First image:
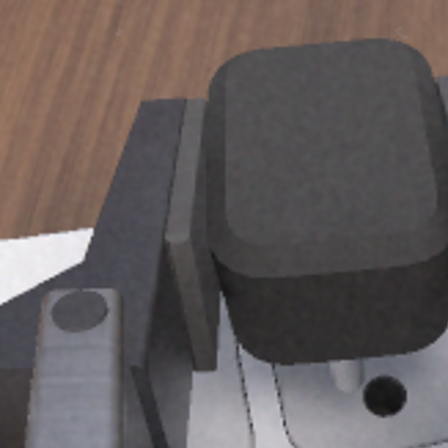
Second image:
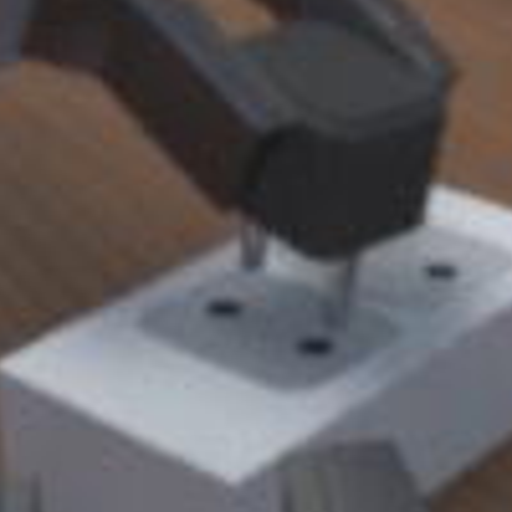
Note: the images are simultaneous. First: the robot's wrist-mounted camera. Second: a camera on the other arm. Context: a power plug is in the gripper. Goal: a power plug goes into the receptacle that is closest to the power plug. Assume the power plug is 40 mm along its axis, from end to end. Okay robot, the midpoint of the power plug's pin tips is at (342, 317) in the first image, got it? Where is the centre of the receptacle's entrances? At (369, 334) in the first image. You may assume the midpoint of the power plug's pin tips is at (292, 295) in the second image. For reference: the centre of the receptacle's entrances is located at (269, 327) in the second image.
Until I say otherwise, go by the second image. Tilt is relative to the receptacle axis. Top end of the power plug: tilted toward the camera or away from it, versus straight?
Toward

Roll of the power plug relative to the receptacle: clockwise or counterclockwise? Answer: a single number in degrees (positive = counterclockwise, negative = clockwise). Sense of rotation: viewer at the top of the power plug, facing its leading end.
-7

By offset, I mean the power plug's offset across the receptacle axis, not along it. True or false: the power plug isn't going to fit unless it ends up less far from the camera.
True

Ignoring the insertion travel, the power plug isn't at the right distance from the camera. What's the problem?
It's too far from the camera.

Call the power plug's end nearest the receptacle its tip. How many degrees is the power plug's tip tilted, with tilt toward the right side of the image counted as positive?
-8°

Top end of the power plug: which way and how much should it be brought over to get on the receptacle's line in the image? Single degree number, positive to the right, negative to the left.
-8°

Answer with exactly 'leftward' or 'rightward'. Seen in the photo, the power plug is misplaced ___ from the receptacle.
rightward
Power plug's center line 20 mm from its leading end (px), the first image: (334, 237)
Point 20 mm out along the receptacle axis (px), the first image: (375, 280)
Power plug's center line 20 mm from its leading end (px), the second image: (310, 184)
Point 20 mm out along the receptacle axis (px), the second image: (268, 211)
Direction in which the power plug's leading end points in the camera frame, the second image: [-0.12, 0.83, 0.55]
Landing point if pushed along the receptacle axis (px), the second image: (292, 321)
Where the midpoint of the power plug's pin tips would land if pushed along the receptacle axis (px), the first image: (342, 329)
